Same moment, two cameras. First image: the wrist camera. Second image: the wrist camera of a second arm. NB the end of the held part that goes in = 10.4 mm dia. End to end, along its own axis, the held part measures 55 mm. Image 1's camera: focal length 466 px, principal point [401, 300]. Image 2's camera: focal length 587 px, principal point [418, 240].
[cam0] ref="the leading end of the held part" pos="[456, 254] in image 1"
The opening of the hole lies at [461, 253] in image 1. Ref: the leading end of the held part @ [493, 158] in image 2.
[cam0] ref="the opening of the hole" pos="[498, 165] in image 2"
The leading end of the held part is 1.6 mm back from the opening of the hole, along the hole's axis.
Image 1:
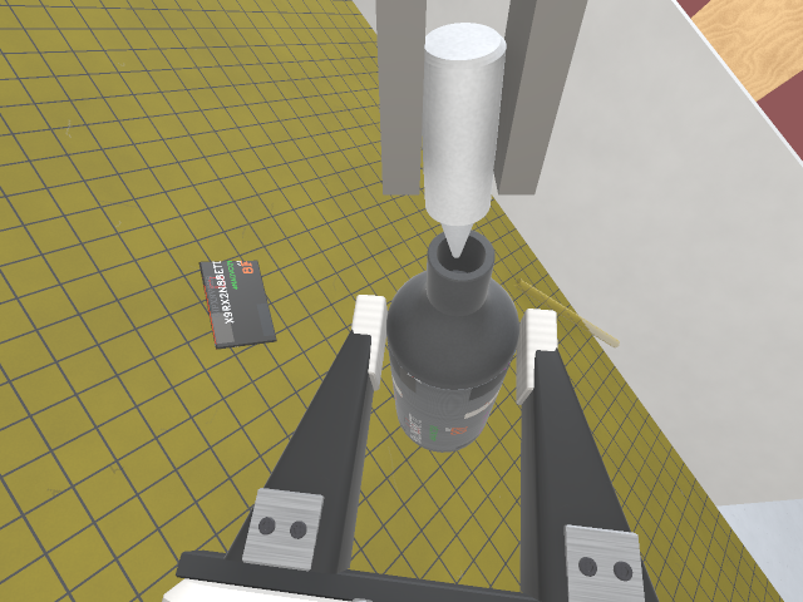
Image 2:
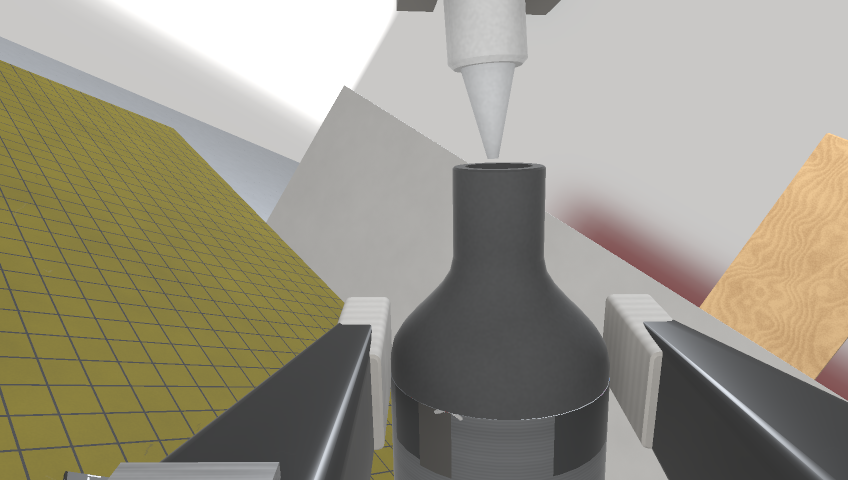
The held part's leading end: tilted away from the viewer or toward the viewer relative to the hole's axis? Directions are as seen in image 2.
toward

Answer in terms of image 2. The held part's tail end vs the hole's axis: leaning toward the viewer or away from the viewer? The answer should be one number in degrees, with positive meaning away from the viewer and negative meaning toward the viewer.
4
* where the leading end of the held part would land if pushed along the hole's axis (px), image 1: [455, 258]
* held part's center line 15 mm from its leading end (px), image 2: [488, 79]
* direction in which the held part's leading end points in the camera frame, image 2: [0.08, 0.99, 0.14]
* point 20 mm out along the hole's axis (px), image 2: [499, 60]
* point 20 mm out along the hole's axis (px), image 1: [467, 201]

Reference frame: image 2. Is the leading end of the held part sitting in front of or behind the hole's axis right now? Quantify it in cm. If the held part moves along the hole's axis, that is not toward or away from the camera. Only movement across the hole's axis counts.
0.2 cm in front

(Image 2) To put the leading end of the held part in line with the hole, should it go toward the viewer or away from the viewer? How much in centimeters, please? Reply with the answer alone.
0.2 cm away
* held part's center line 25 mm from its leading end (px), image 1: [458, 180]
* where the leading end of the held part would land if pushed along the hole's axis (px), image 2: [493, 166]

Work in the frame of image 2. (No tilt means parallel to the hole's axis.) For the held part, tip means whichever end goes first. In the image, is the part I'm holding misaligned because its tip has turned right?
Yes

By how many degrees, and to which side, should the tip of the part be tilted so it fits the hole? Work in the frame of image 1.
3° to the left

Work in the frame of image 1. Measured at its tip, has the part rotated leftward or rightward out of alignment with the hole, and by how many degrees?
Rightward, 3°

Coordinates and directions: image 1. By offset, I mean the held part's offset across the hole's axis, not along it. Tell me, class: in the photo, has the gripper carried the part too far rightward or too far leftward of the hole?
It has carried it too far leftward.

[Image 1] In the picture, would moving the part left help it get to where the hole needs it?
No
